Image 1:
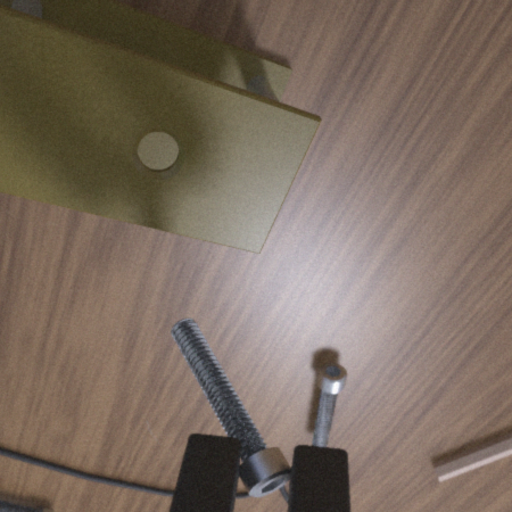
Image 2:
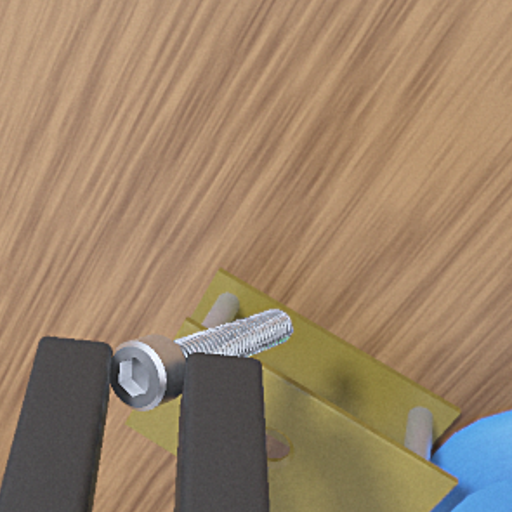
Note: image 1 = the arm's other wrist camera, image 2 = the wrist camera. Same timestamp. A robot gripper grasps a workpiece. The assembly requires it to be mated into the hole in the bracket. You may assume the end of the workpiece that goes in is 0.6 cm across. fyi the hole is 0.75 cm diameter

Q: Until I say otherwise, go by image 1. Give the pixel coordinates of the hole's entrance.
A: (158, 155)

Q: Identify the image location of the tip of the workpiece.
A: (182, 326)

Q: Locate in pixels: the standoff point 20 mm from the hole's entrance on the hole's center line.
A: (169, 214)

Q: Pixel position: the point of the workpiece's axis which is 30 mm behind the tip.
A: (247, 441)

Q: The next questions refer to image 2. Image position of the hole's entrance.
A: (269, 448)

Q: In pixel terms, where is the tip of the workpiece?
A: (277, 326)

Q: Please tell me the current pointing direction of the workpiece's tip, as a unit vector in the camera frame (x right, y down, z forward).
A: [0.62, -0.14, 0.77]

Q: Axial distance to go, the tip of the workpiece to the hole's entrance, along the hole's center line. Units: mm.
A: 10.3 mm

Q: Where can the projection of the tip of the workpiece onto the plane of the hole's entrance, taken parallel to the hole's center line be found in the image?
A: (288, 300)

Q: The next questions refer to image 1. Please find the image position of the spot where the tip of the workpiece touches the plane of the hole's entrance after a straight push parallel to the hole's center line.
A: (177, 296)

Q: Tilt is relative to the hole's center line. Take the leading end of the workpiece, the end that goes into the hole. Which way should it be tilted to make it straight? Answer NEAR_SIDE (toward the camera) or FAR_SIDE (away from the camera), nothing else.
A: FAR_SIDE

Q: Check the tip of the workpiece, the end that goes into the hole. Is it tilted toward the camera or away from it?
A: Toward the camera

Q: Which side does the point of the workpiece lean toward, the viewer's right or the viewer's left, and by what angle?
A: The viewer's left, 17.0°

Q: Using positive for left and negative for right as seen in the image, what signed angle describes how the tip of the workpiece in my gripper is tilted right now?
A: 17.0°

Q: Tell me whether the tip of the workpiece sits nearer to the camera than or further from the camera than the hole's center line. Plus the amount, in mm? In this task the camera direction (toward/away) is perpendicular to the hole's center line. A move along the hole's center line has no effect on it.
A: further, 32.5 mm

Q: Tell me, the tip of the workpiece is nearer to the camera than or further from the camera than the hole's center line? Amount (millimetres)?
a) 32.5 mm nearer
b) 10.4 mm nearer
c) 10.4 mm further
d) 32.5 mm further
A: d
